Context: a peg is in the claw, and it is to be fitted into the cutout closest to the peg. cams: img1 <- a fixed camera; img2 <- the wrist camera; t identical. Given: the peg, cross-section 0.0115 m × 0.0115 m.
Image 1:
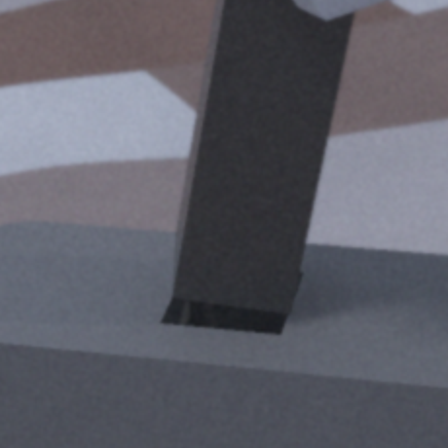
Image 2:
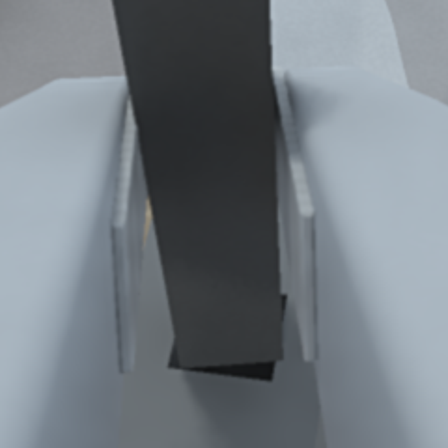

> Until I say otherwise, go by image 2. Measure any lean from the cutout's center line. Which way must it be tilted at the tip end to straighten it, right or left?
left
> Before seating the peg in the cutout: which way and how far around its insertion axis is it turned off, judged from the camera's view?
counterclockwise 12°
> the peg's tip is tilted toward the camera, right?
no
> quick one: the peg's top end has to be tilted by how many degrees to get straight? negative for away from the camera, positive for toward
-11°
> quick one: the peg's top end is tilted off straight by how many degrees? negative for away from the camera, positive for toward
+11°
